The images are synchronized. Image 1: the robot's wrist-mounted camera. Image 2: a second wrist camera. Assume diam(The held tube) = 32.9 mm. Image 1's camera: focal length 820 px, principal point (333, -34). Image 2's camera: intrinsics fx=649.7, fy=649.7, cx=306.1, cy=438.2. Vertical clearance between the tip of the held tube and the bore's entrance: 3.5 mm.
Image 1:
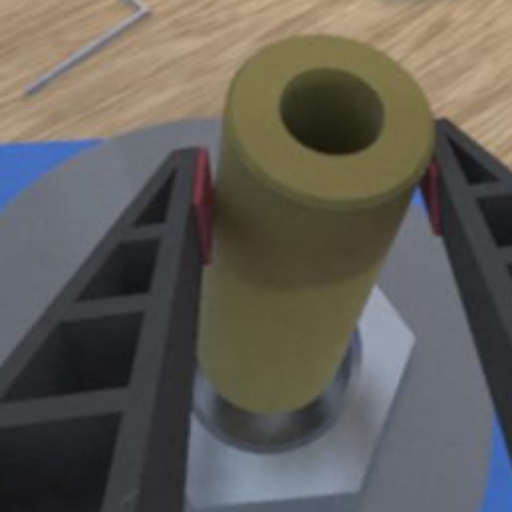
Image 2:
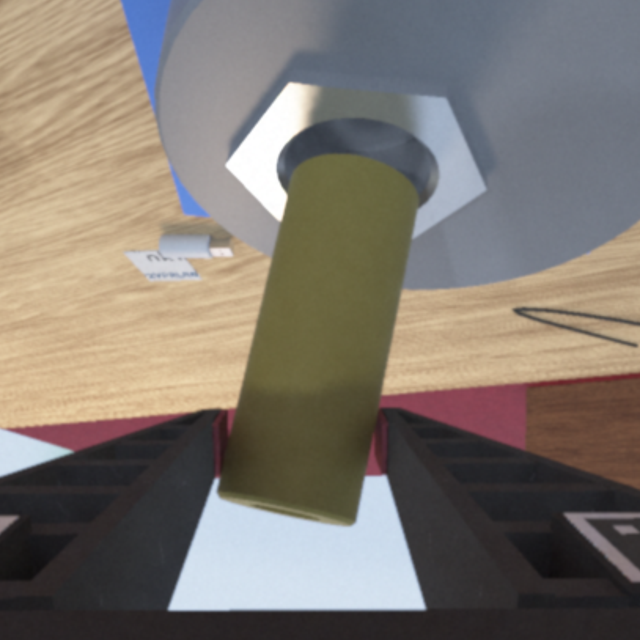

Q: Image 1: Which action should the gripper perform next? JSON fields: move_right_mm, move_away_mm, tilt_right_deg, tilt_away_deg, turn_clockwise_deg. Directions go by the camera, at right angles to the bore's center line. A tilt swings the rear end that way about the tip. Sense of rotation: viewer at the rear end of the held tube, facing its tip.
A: {"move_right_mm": 0.1, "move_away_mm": -2.3, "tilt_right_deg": -6, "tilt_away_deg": -4, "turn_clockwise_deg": 0}
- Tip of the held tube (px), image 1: (270, 333)
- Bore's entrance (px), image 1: (270, 349)
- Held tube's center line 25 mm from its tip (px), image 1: (285, 280)
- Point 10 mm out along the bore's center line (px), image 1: (271, 334)
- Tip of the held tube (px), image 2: (354, 195)
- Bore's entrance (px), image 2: (356, 177)
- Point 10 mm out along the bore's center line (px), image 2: (352, 212)
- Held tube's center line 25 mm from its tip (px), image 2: (334, 286)
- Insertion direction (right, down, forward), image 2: [0.10, -0.96, 0.25]
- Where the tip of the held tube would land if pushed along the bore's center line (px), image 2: (355, 183)
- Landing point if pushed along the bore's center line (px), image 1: (270, 338)
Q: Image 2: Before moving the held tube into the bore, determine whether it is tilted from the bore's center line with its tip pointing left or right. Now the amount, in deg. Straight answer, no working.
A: 6° right
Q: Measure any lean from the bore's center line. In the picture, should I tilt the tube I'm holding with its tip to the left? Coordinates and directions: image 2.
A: Yes
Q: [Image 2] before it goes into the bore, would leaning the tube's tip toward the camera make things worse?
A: yes
